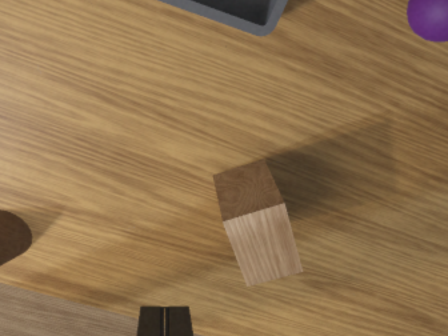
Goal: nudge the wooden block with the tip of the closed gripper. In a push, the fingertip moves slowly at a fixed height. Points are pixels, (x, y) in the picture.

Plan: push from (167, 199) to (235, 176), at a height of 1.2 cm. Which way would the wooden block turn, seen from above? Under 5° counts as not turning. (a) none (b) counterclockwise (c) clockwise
c
